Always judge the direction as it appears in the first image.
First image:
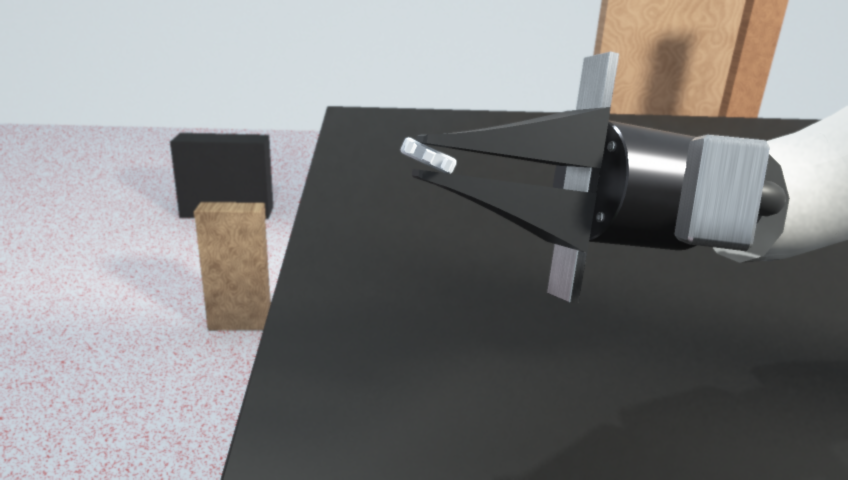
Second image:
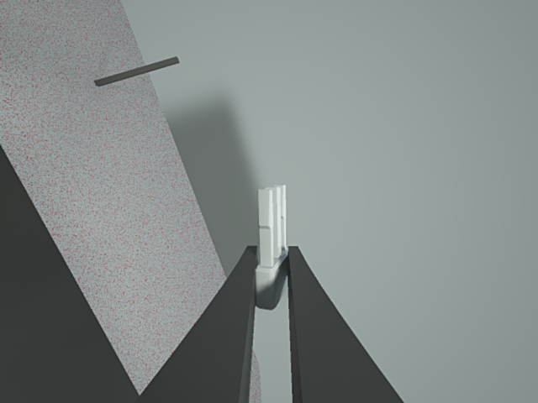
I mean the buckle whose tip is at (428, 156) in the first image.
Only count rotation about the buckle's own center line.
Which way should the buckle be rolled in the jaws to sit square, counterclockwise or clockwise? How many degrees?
Counterclockwise, 17°
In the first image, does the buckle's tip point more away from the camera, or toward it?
Toward
